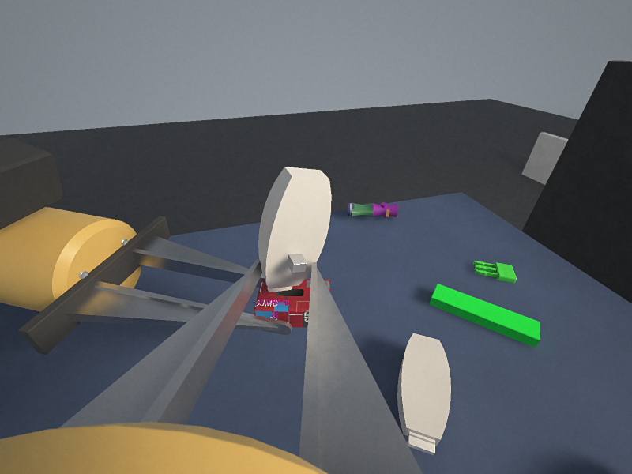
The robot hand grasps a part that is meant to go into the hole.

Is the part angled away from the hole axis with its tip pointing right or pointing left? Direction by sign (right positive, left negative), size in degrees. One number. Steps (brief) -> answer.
Tip at (279, 288)
50 mm back along its center line: (296, 217)
If it were straight, that would be at (273, 218)
The difference has a component of 23.1 px right
At about 2.0 px/mm, that's 23.1 / 2.0 = 11.6 mm
Its back end leans asin(11.6 / 50) = 13° that way, so its tip points left
Answer: -13
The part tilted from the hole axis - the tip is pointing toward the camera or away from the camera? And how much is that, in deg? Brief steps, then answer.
If it were straight, the part would be seen about 44° from end-on
It's seen about 47° from end-on
Its back end leans 47 - 44 = 3° away from the camera, so its tip points toward the camera
Answer: toward, 3 degrees
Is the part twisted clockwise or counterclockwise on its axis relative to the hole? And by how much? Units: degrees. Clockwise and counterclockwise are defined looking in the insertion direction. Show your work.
Across its tip, its midline runs from (268, 290) to (290, 287)
Matched to the hole, that would run from (267, 286) to (290, 290)
So it's rolled about 24° counterclockwise
Answer: counterclockwise, 24 degrees
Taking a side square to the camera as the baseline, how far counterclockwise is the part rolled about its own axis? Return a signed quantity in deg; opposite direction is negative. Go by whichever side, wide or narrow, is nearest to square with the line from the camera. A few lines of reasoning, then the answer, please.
Across its tip, its midline runs from (268, 290) to (290, 287)
Square to the camera, that would run from (267, 286) to (290, 291)
So it's rolled about 27° counterclockwise
Answer: 27
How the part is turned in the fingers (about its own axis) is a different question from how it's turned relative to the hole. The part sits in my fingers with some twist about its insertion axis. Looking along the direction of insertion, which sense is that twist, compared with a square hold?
Counterclockwise
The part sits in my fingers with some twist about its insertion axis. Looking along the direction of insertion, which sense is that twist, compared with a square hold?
Counterclockwise
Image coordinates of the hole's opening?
(290, 292)
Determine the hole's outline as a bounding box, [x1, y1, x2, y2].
[275, 288, 304, 296]
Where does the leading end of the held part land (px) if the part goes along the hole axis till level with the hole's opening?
(279, 293)
